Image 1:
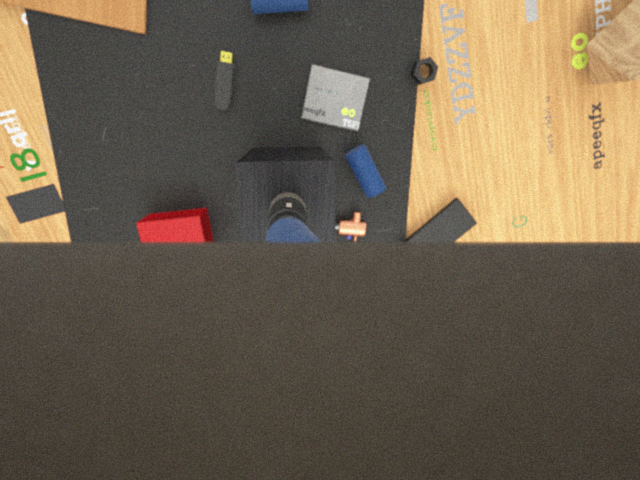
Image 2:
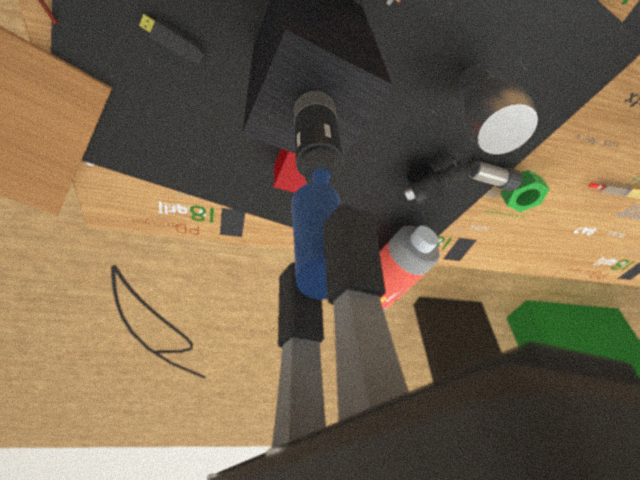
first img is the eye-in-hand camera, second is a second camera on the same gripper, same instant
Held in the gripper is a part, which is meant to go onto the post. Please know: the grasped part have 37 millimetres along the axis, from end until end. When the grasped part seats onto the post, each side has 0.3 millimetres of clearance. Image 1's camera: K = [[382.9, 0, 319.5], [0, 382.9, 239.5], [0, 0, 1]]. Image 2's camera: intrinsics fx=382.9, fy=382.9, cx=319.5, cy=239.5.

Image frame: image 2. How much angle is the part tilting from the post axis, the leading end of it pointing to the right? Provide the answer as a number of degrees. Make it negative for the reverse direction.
-2

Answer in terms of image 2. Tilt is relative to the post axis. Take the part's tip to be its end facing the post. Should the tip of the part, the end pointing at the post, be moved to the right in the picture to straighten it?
Yes

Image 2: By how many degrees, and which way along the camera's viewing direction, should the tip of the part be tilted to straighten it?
9° toward the camera

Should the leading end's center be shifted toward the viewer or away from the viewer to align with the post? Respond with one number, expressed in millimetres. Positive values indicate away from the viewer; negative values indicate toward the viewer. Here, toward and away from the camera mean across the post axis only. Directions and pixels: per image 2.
2.0

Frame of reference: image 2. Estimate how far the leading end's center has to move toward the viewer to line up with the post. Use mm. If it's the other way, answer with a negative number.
-2.0
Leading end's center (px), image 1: [288, 239]
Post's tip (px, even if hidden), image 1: [287, 239]
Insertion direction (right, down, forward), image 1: [-0.08, -0.30, 0.95]
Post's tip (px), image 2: [321, 184]
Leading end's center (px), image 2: [315, 202]
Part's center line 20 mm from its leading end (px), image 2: [321, 239]
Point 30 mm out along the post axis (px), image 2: [327, 246]
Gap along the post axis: 11.5 mm
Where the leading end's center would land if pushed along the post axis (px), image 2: [313, 181]
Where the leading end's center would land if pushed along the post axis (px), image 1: [288, 230]

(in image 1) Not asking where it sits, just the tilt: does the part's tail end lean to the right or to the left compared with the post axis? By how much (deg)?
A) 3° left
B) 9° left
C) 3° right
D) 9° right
D
